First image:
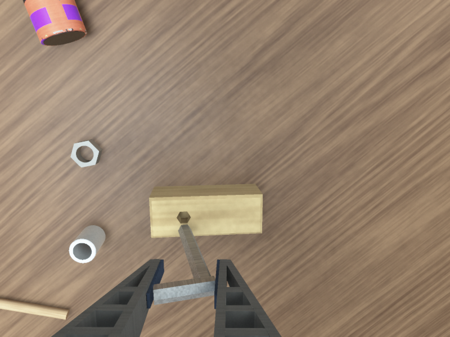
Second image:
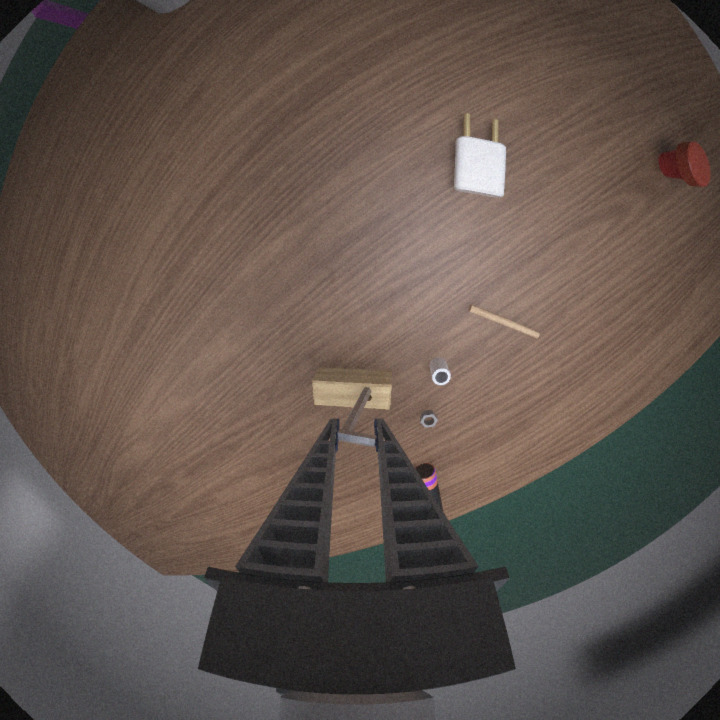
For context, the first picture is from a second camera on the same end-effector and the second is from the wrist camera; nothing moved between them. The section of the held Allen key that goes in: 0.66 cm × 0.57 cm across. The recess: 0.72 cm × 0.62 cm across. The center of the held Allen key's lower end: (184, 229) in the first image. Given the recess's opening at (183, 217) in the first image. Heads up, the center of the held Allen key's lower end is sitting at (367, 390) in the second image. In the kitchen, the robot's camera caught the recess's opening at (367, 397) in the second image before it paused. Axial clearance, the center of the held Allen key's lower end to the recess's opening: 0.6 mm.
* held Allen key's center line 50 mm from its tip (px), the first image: (204, 283)
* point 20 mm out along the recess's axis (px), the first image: (182, 233)
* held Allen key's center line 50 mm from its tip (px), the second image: (345, 433)
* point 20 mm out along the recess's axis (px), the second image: (365, 413)
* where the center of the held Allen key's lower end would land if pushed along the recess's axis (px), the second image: (367, 390)
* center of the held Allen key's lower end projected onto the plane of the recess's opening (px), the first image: (184, 229)
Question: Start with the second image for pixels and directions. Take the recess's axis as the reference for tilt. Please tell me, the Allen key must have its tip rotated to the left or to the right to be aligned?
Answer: To the left.
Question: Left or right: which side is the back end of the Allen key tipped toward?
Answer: Left
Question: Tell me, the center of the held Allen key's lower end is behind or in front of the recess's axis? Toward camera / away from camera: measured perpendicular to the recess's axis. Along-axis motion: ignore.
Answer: in front
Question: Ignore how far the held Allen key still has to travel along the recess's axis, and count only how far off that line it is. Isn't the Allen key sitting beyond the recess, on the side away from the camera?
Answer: No
